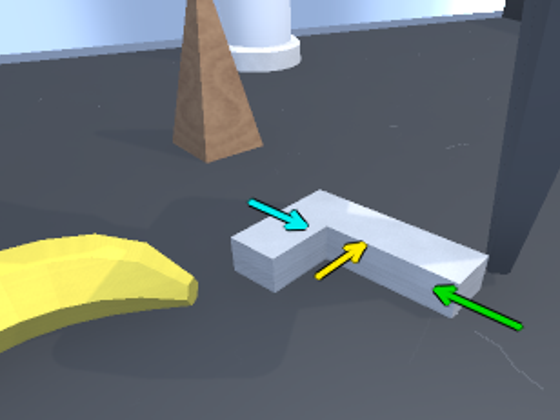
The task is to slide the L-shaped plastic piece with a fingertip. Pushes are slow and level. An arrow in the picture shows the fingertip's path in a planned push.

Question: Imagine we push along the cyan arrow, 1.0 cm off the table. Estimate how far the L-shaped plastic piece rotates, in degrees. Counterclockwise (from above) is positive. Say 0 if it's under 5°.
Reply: 0
